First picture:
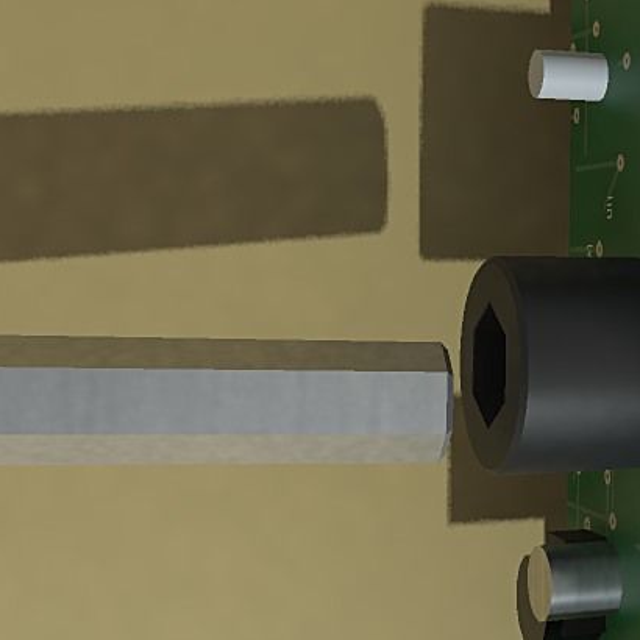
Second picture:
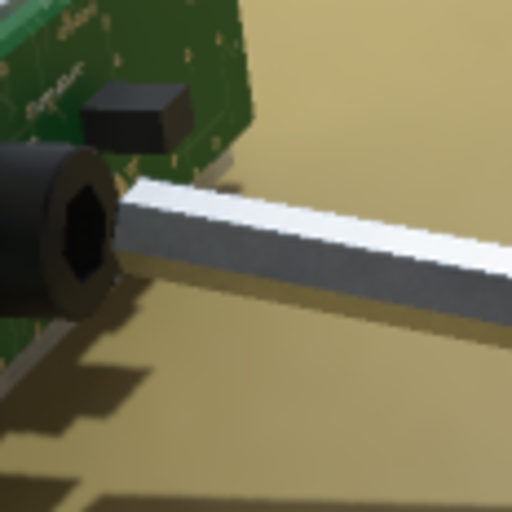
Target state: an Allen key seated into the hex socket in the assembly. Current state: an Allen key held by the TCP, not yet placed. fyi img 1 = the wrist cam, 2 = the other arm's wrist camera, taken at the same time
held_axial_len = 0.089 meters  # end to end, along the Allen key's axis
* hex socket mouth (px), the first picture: (488, 365)
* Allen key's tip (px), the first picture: (446, 402)
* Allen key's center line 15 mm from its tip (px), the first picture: (219, 401)
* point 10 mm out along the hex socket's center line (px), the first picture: (344, 368)
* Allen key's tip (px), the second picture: (127, 225)
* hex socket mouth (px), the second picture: (85, 233)
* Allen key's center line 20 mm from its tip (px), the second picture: (340, 266)
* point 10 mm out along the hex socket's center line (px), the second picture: (190, 238)
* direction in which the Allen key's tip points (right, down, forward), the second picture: [-0.92, -0.20, 0.34]
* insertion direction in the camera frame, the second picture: [-0.92, -0.07, 0.38]
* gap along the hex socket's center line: 2.9 mm
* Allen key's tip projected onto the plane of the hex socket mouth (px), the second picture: (97, 223)
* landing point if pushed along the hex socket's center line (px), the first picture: (487, 401)
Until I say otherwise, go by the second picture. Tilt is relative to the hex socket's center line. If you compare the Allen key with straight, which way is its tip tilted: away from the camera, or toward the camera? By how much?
Toward the camera, 2 degrees
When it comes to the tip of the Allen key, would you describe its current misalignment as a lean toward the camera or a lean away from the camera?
Toward
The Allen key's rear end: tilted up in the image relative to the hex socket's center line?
no
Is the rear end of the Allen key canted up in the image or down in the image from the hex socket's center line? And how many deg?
8° down
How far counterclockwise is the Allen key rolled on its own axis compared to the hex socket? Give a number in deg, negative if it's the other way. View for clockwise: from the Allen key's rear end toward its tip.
4
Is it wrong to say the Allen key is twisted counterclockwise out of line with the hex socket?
No
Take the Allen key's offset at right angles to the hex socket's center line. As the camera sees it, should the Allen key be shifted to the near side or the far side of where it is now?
the near side
